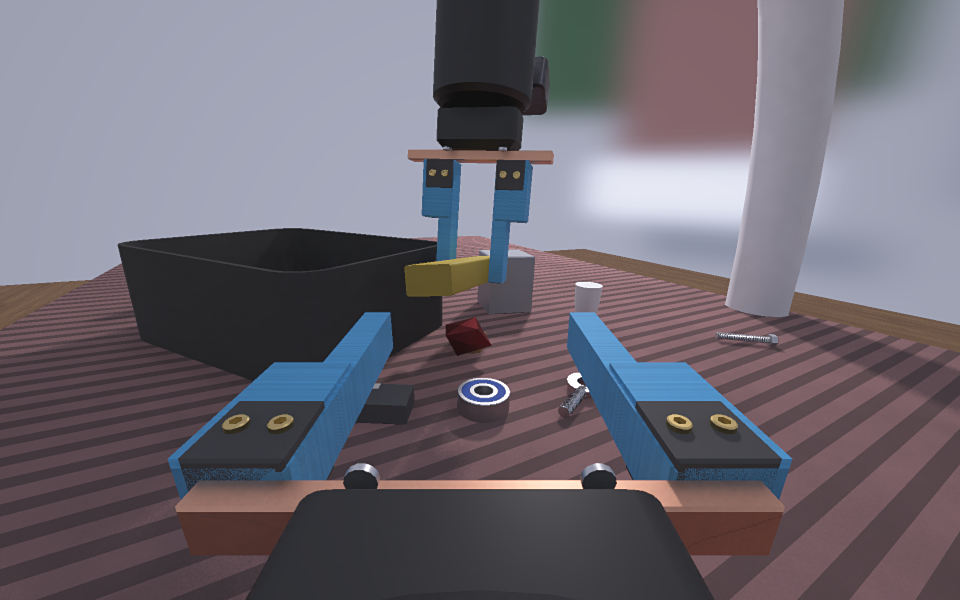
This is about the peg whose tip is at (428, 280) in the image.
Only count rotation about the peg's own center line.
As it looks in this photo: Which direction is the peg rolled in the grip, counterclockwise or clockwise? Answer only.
counterclockwise
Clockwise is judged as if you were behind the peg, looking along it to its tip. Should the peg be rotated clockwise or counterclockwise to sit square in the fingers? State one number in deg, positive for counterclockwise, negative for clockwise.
7
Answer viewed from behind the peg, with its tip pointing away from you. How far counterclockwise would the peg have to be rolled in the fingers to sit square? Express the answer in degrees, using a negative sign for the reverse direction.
7
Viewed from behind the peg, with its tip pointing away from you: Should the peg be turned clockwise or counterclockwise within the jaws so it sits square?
counterclockwise
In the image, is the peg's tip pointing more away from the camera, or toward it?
toward
